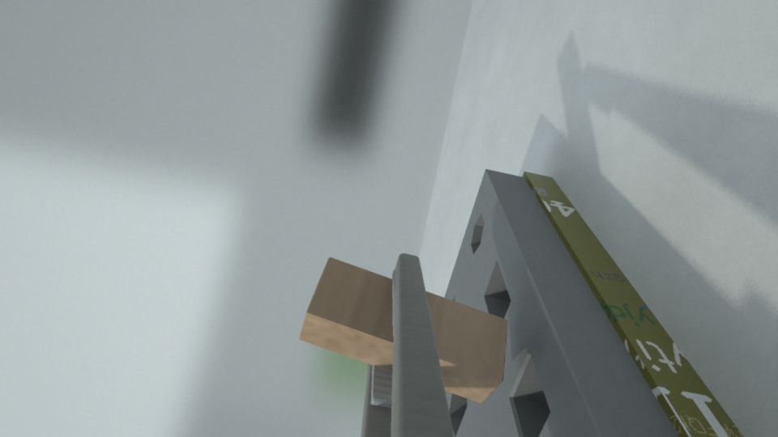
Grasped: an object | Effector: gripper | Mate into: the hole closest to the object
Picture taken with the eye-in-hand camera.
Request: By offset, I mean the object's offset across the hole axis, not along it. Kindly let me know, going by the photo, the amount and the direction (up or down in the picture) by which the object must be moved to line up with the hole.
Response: Down, 7.9 mm
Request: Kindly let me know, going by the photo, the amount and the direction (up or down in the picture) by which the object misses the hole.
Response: Up, 7.9 mm
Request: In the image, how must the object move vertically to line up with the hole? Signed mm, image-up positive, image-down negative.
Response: -7.9 mm
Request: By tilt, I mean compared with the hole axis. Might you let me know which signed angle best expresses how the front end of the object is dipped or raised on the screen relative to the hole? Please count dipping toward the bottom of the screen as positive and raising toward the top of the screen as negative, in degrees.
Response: +8.4°
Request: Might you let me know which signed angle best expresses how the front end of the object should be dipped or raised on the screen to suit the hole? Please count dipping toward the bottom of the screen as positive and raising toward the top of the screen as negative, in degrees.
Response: -8.4°
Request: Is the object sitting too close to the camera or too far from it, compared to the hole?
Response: Too far
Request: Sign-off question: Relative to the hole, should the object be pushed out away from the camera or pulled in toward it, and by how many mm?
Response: In toward the camera, 6.0 mm
